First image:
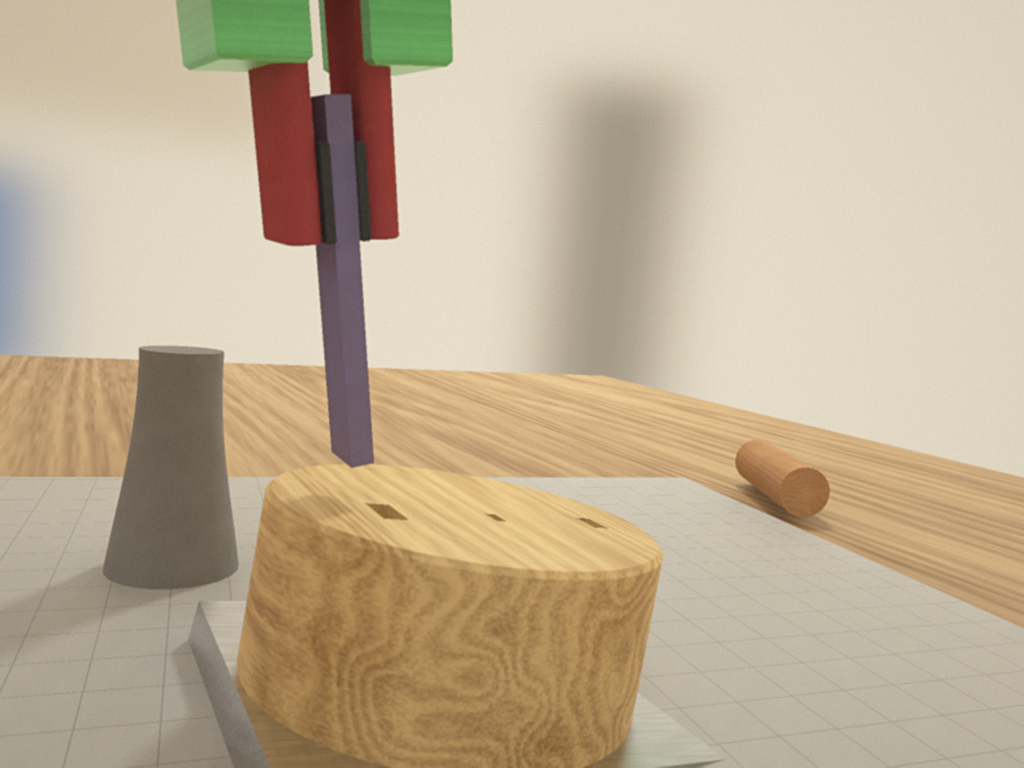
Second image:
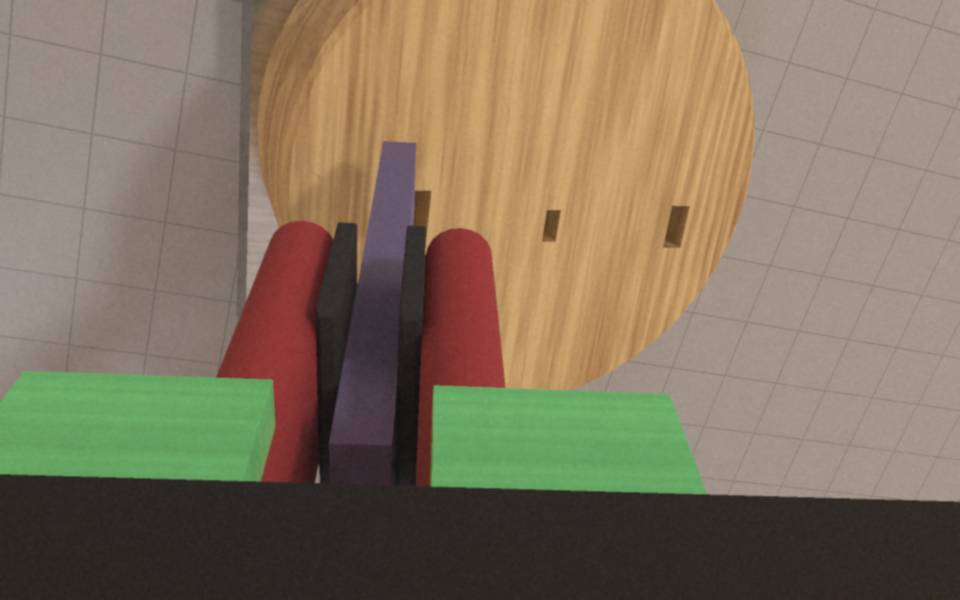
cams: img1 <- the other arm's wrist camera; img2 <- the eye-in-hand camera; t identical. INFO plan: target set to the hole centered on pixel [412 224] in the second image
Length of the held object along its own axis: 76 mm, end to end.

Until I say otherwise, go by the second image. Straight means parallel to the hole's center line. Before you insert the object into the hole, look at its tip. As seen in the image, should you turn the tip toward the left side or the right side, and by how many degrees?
The left side, 16 degrees
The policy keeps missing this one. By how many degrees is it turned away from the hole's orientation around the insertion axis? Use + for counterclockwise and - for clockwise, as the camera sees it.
4°
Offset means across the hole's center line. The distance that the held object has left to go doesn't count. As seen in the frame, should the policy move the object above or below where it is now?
Below
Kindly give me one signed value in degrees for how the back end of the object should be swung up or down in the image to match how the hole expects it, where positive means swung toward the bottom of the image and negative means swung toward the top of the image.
-3°
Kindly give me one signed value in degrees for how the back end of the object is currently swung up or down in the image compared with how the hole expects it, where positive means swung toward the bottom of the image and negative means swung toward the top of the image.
+3°
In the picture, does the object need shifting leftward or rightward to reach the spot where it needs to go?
It needs shifting rightward.
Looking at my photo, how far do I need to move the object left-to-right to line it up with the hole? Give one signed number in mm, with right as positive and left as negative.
+4.1 mm
